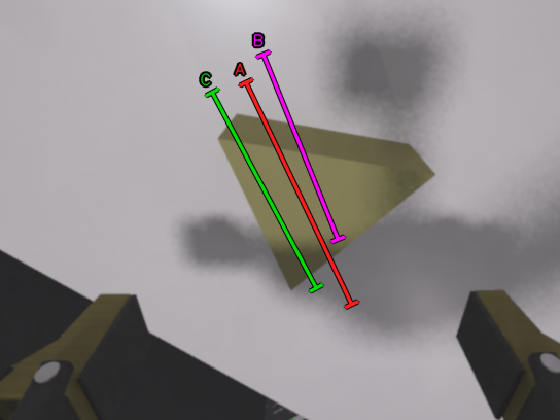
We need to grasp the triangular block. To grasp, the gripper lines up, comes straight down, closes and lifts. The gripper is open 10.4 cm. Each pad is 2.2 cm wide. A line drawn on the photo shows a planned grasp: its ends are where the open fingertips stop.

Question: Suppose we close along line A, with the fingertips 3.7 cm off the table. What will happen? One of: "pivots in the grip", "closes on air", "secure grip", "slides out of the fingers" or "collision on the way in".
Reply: closes on air
